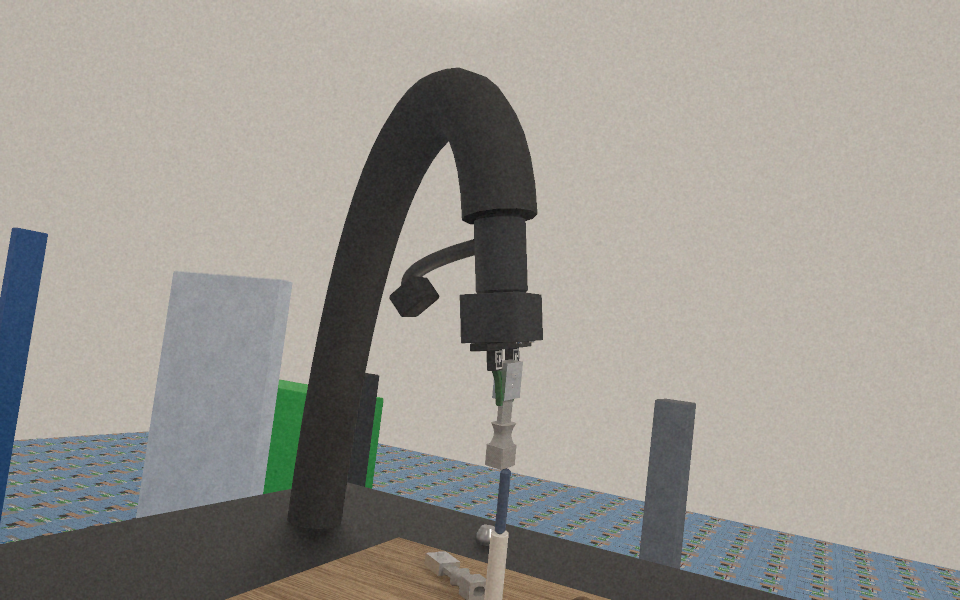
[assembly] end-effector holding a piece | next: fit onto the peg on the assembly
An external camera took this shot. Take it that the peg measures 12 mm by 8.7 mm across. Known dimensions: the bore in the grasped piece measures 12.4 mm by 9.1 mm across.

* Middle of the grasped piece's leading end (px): [499, 465]
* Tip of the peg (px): [506, 469]
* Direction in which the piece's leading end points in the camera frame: [-0.09, 0.99, 0.06]
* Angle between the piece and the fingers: 9 degrees
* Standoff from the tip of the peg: 2.5 mm
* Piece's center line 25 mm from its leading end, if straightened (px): [502, 436]
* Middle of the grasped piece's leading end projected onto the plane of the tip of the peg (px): [499, 468]
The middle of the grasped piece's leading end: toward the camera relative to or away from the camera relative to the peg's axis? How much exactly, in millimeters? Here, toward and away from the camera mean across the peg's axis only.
Can't tell exactly from this view: somewhere between 5.0 mm toward and 8.0 mm away. I'd look again from closer, or from another side.
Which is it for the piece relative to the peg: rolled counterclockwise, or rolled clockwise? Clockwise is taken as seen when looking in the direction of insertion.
Clockwise
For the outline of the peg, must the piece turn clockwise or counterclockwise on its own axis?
Counterclockwise
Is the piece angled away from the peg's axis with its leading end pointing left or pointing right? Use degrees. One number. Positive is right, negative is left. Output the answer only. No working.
0
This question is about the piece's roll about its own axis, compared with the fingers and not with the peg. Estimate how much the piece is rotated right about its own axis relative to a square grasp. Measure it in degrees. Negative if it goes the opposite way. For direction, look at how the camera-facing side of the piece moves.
-14
